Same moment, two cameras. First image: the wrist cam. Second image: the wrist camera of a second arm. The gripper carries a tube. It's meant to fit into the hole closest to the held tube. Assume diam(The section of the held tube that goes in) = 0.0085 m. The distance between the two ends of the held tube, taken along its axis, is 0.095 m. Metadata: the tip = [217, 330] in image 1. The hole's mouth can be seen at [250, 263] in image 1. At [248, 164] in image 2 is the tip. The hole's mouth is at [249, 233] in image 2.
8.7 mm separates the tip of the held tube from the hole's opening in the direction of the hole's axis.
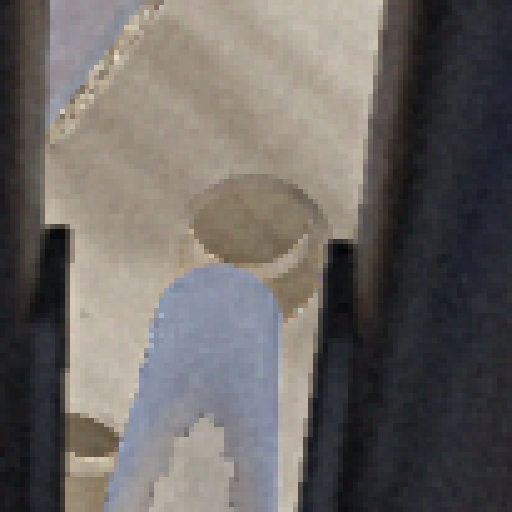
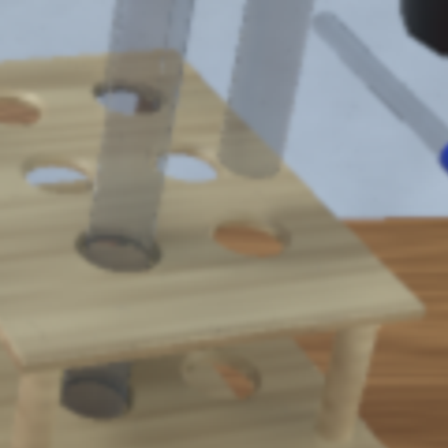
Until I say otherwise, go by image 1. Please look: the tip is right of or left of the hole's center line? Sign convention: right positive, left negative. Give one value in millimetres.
-2.0
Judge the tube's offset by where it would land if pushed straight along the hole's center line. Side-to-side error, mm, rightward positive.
-2.0 mm
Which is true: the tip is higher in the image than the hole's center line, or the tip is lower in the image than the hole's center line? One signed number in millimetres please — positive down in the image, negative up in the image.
+2.6
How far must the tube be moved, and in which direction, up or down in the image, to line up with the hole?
2.6 mm up
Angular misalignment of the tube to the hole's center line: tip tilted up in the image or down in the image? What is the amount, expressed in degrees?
Up, 0.6 deg
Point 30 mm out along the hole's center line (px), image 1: [252, 365]
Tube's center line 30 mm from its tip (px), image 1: [200, 459]
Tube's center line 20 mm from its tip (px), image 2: [274, 28]
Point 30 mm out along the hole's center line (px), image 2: [290, 32]
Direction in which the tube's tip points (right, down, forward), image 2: [-0.11, 0.90, 0.42]
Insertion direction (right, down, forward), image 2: [-0.11, 0.89, 0.44]
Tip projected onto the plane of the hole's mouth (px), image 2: [237, 220]
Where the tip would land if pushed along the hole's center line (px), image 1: [218, 303]
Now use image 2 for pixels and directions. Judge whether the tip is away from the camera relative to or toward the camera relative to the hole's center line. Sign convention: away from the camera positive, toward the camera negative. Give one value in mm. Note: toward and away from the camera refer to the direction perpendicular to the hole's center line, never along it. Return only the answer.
+2.7
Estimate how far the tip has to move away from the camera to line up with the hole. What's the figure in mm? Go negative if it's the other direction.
-2.7
